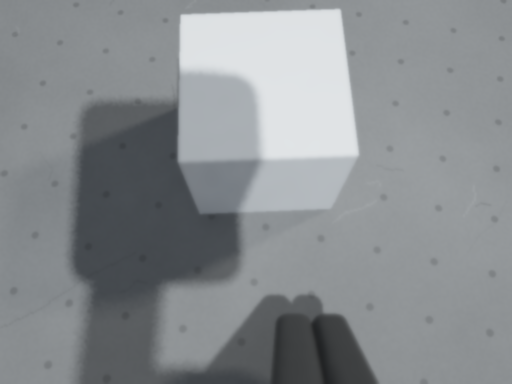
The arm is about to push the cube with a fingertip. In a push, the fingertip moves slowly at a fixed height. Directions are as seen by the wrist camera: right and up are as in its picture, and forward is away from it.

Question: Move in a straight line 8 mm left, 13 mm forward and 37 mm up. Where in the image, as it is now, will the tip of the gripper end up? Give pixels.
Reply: [267, 162]

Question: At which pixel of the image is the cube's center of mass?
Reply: [263, 121]

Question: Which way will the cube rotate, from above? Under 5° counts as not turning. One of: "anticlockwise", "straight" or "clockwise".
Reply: straight

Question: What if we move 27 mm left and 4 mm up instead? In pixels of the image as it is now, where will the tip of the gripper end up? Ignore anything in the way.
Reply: [170, 328]

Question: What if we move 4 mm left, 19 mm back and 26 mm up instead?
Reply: [295, 219]
